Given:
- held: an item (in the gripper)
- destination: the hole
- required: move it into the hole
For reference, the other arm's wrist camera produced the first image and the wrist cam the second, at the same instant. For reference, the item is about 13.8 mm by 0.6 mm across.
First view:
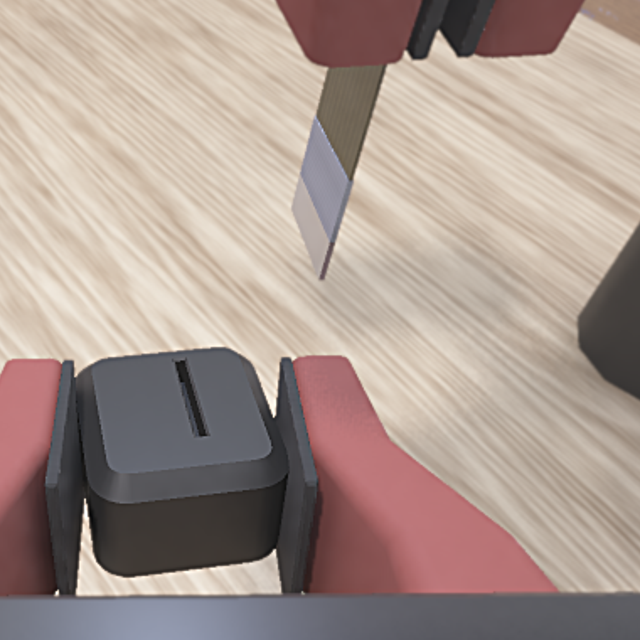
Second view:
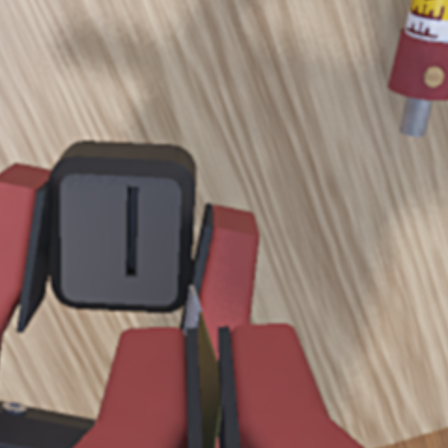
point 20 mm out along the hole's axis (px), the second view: (121, 270)
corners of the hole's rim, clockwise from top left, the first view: (174, 359), (184, 358), (207, 434), (196, 435)
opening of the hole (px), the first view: (190, 395)
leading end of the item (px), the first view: (306, 242)
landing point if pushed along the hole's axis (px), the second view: (189, 277)
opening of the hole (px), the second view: (131, 232)

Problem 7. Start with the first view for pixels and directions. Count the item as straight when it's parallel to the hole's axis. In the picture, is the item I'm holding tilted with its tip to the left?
Yes

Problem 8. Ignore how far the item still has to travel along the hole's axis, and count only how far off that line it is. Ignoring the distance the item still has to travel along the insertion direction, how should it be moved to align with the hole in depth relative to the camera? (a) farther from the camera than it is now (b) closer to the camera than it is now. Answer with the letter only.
a

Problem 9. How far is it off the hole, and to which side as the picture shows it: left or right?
11.3 mm to the right

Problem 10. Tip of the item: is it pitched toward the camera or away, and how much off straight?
Toward, 2°

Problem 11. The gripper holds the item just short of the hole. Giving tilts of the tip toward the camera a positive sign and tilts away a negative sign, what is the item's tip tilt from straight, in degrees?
+2°
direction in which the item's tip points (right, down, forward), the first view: [-0.12, 0.72, 0.68]

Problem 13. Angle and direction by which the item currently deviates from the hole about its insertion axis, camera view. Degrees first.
5° clockwise

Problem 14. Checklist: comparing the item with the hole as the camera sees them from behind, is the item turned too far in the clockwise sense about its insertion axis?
Yes
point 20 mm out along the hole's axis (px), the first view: (195, 254)
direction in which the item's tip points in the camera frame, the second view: [-0.10, -0.44, 0.89]
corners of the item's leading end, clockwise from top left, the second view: (189, 286), (193, 286), (181, 375), (178, 375)
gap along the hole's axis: 24.8 mm
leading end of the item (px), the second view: (185, 331)
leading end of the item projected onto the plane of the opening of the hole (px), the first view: (281, 425)

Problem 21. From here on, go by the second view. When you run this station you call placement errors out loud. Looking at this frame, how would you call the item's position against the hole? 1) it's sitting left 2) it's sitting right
2

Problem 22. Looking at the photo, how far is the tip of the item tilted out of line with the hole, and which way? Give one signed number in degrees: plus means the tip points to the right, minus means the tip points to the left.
-7°
